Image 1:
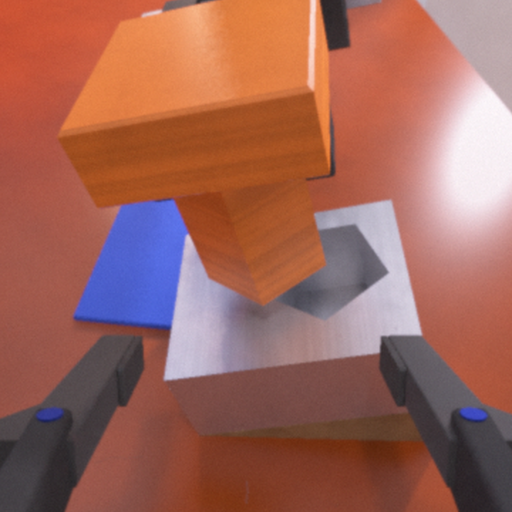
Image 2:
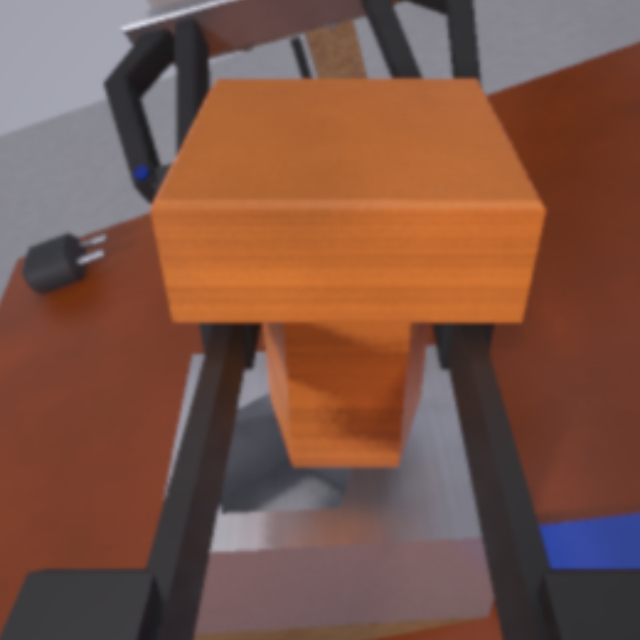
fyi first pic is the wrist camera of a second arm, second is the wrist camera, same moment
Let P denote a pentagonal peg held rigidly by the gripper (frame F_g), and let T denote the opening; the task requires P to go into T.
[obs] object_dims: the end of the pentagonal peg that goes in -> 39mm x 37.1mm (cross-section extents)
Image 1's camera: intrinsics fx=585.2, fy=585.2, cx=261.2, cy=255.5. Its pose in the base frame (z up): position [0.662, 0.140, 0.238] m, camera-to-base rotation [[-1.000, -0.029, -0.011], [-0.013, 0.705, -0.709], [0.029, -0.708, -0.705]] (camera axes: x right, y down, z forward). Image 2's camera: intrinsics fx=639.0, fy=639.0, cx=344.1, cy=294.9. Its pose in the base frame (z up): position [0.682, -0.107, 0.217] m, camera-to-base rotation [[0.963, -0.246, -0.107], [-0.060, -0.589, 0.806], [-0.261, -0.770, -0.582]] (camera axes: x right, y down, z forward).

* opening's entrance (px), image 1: [320, 267]
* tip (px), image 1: [267, 257]
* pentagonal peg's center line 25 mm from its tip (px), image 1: [248, 200]
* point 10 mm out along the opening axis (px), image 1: [315, 246]
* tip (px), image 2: [345, 413]
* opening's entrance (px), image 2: [282, 447]
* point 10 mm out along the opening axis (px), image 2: [280, 420]
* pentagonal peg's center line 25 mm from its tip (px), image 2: [346, 335]
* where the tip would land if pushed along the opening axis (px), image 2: [345, 440]
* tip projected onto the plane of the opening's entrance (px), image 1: [274, 277]

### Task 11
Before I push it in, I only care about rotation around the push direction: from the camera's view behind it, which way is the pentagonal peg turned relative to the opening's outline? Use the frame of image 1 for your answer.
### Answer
Clockwise

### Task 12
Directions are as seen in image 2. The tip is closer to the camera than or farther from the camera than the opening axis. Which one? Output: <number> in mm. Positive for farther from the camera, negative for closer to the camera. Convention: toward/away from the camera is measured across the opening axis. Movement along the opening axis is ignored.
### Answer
1
